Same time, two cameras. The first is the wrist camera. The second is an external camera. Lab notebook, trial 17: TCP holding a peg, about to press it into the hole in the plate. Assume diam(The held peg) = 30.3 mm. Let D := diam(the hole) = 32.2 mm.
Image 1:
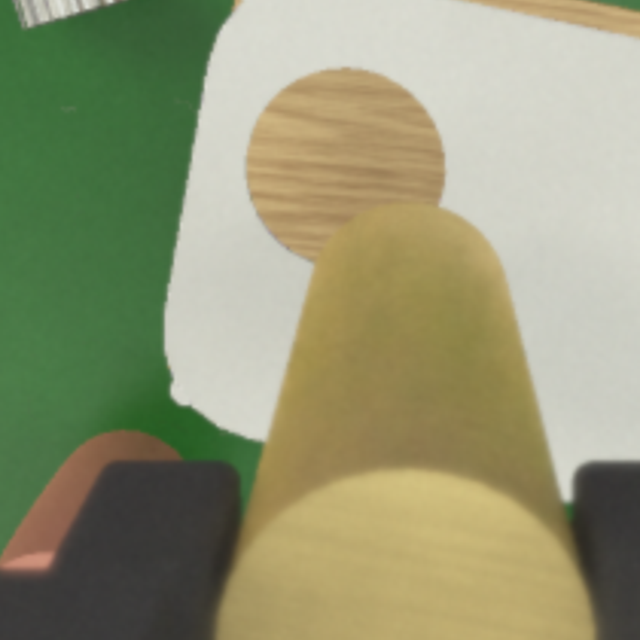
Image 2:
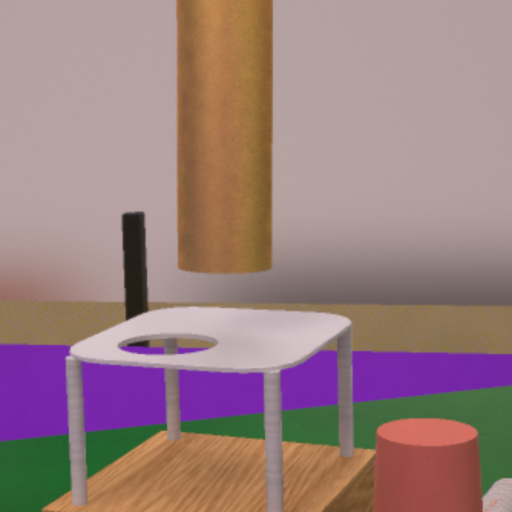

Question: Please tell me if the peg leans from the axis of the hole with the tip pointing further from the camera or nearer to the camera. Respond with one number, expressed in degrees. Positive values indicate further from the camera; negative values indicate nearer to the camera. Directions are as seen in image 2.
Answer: -1.4
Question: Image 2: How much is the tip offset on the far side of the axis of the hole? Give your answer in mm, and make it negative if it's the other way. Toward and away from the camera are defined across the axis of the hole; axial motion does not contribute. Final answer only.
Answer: 7.2
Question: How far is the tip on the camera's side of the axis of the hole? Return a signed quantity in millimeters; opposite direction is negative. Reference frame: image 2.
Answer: -7.2
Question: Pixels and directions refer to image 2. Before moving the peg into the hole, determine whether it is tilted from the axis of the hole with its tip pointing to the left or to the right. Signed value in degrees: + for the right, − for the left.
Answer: -1.8
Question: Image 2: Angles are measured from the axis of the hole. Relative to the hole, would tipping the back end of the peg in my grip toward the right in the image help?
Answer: No
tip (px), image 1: [408, 302]
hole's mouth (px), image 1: [345, 169]
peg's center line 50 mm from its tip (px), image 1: [407, 386]
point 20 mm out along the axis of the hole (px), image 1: [336, 184]
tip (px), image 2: [224, 267]
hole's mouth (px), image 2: [167, 343]
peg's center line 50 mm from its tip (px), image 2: [224, 111]
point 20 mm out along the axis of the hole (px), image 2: [165, 281]
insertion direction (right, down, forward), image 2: [0.04, 0.99, 0.12]
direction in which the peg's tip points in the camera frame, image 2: [0.01, 1.00, 0.10]
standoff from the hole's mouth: 22.9 mm
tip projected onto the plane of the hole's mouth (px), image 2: [226, 337]
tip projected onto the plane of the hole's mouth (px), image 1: [412, 276]
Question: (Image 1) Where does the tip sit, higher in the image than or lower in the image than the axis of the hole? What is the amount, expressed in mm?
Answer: lower, 17.2 mm
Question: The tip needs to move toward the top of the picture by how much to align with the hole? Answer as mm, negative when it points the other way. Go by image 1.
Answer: 17.2
